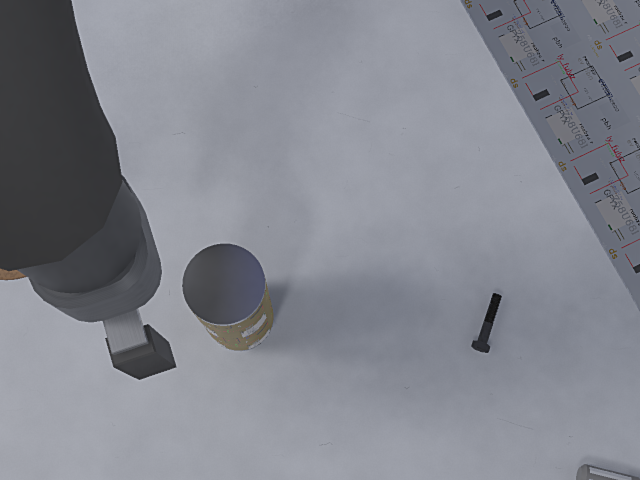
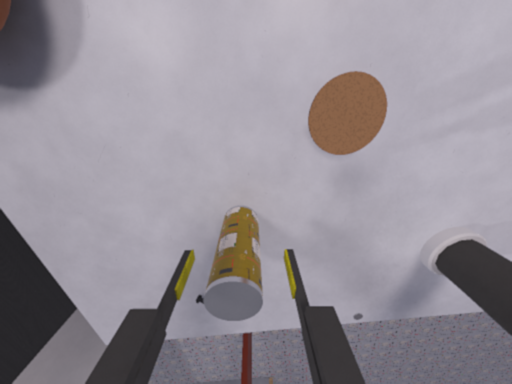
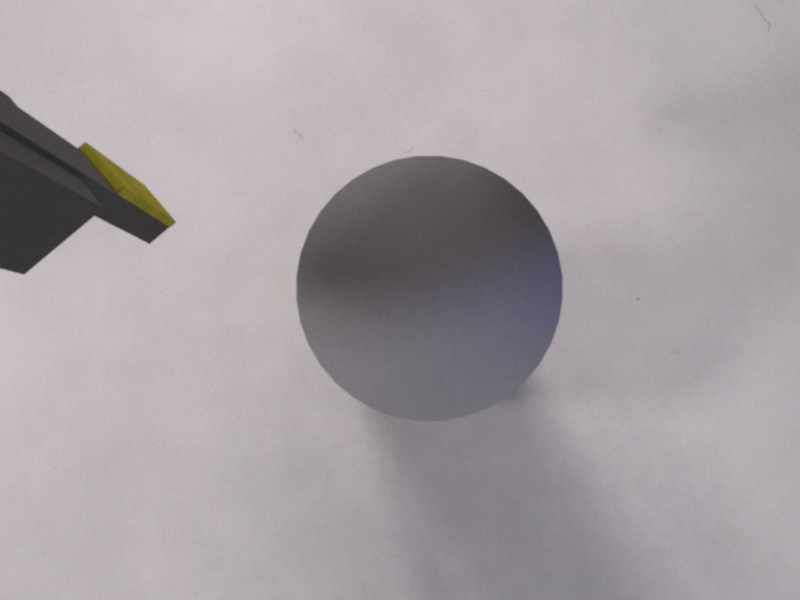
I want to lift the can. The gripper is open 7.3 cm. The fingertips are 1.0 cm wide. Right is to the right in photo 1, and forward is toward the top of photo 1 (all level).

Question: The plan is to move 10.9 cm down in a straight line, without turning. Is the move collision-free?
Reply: Yes.
